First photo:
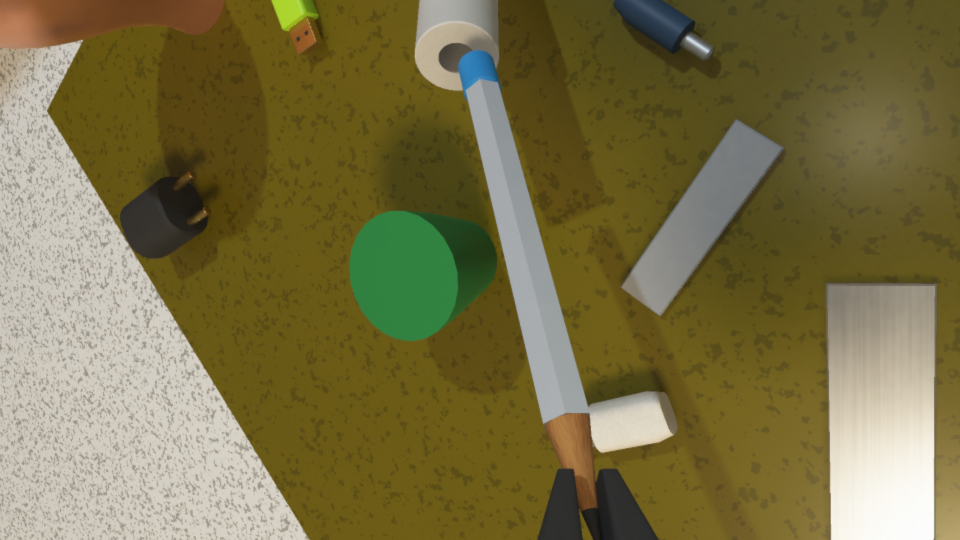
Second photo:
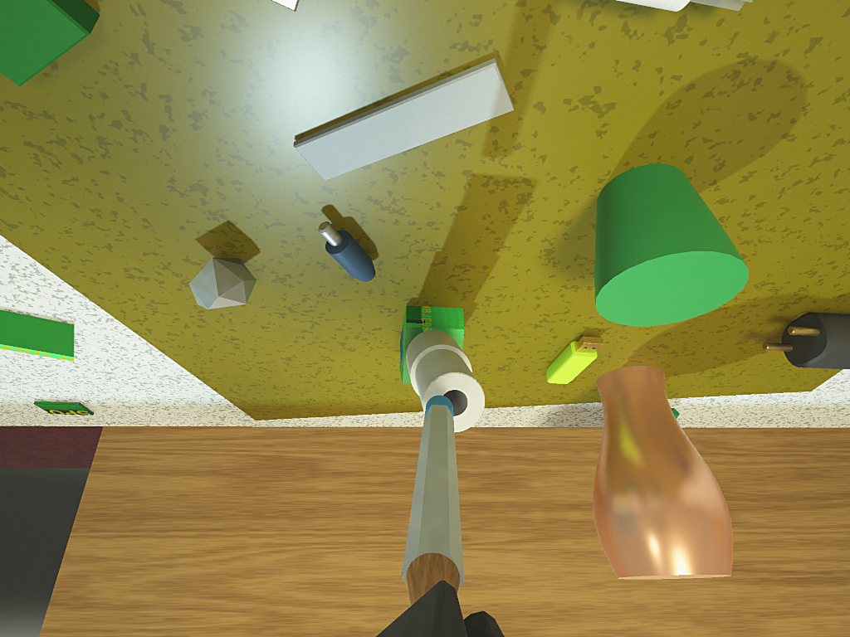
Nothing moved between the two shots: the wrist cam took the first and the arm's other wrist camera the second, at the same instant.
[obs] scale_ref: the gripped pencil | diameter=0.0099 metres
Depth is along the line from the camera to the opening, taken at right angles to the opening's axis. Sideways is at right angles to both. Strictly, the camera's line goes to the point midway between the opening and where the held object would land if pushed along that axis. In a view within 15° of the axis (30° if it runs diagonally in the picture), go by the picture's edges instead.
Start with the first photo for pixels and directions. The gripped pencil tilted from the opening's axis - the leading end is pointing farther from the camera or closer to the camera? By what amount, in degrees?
1 degree farther
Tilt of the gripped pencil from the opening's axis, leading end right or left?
Left
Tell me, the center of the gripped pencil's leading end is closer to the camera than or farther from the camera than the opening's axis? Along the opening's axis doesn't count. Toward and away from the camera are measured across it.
Closer
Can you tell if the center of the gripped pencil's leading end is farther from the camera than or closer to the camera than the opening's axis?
Closer
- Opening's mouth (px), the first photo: (456, 58)
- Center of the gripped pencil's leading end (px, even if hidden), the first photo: (475, 63)
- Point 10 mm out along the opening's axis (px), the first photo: (456, 81)
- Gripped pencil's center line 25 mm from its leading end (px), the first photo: (491, 125)
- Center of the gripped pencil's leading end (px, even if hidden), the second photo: (439, 408)
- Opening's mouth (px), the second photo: (454, 403)
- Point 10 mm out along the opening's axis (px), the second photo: (458, 412)
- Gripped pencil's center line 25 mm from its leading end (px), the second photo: (438, 428)
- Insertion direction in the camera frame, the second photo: [-0.10, -0.17, 0.98]
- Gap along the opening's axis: 7 mm
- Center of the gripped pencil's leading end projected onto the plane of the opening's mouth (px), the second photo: (437, 401)
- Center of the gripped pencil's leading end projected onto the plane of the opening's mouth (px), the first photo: (475, 47)
